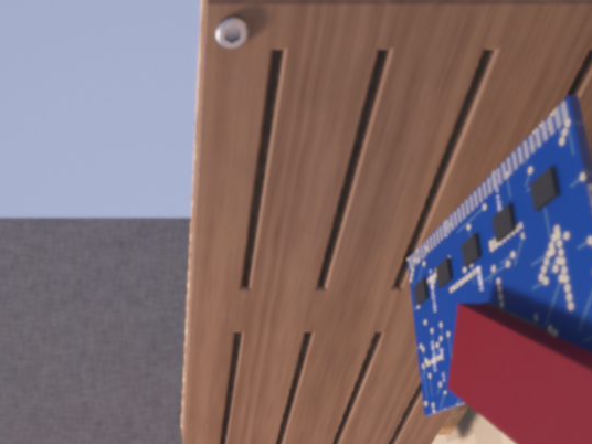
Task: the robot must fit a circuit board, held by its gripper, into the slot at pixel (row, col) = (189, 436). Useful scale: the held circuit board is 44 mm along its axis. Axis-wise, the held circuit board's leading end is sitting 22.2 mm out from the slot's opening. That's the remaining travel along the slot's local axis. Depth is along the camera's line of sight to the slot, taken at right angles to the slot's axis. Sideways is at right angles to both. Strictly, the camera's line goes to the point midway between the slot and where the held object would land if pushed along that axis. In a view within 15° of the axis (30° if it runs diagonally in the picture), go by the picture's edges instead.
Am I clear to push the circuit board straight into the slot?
Not yet. Swing the circuit board's rear end 15° right and 21° closer to the camera, pivoting on its leading end. Move the circuit board 6.1 mm left and 13.3 mm farther from the camera. Then push it straight in.
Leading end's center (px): (471, 196)
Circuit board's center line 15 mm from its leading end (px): (480, 258)
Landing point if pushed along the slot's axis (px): (442, 142)
